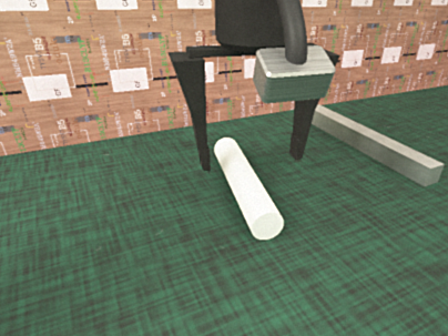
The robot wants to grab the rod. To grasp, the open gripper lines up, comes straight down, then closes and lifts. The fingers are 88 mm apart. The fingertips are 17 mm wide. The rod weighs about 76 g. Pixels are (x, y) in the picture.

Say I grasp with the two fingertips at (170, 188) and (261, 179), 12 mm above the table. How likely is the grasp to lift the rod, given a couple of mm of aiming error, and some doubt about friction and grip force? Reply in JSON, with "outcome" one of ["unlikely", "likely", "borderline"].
{"outcome": "likely"}
